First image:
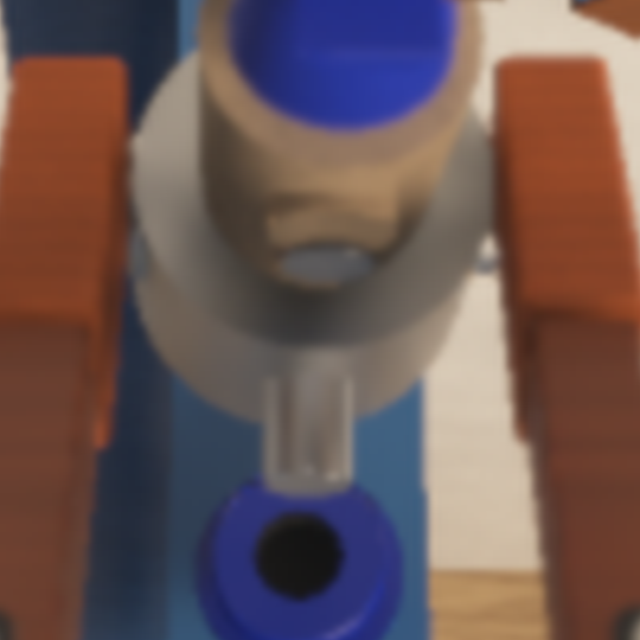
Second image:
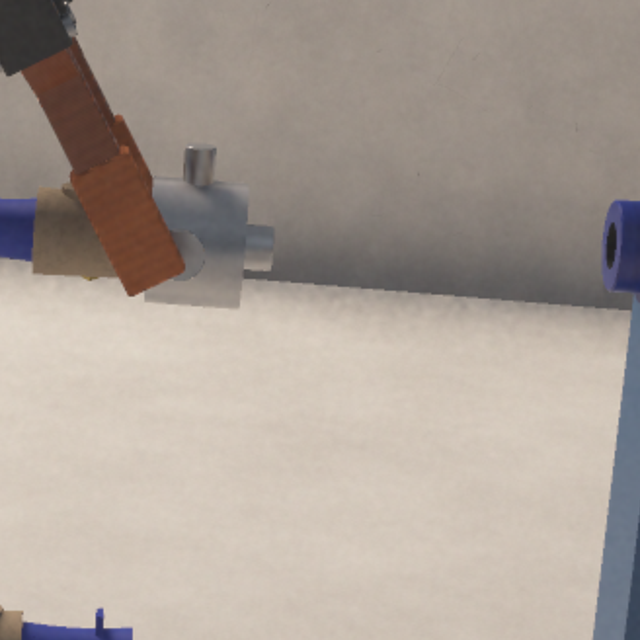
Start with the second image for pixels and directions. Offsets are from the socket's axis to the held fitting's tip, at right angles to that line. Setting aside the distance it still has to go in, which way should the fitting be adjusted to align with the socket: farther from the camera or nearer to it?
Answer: Nearer
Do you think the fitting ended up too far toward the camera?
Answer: No
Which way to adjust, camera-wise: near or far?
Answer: Near.
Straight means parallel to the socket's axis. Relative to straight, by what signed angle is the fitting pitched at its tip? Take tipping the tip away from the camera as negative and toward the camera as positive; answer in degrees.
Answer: +4°
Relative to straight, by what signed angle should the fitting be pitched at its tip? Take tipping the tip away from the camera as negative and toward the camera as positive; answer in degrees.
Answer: -4°
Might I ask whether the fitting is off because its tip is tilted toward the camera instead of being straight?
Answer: Yes
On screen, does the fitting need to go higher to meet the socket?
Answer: Yes
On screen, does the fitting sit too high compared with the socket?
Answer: No
